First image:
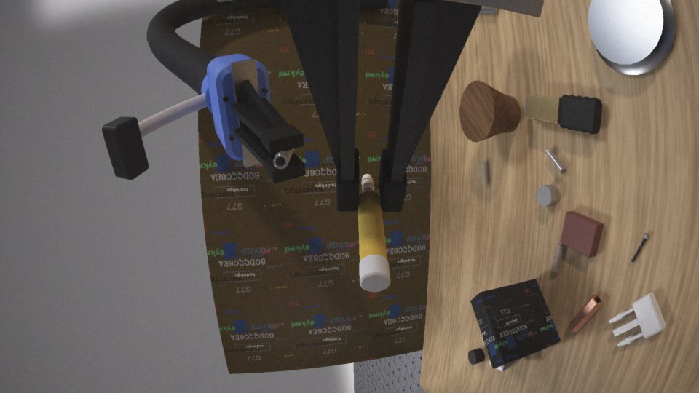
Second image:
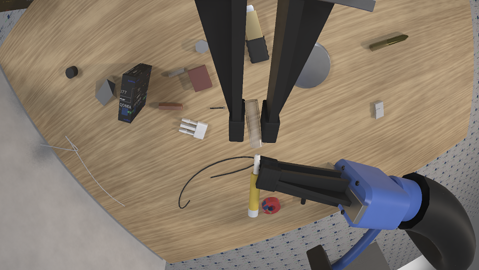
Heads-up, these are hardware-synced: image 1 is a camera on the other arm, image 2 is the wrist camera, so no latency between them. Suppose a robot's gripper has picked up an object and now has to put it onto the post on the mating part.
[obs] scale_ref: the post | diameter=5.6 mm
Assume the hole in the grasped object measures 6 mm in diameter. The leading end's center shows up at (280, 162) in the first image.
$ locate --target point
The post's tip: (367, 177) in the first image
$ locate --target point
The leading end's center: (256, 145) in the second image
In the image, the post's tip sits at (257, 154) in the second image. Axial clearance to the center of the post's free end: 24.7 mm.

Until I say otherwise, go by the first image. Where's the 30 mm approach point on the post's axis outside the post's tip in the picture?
(364, 149)

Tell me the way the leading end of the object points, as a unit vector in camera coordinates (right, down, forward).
[0.04, 0.41, -0.91]

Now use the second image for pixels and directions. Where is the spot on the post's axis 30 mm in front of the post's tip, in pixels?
(259, 120)

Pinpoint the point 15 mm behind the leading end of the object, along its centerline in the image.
(253, 123)

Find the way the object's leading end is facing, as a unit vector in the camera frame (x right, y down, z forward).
[0.15, 0.93, 0.33]

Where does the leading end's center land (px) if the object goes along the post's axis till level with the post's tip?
(254, 180)

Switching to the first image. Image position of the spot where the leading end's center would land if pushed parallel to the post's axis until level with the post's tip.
(271, 186)

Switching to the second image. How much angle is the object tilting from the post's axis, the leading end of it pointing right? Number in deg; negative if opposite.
10

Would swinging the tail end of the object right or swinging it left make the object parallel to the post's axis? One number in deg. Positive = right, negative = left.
10

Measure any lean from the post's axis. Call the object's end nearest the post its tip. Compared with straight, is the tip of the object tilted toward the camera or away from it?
The tip is tilted 3° away from the camera.

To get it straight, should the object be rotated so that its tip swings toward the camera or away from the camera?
Toward the camera

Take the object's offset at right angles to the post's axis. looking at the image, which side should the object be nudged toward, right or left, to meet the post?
right

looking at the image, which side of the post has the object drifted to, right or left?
left

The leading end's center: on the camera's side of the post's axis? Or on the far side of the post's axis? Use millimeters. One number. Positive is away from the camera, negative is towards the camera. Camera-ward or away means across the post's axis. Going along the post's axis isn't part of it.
-46.8

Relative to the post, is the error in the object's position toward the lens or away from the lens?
Toward the lens
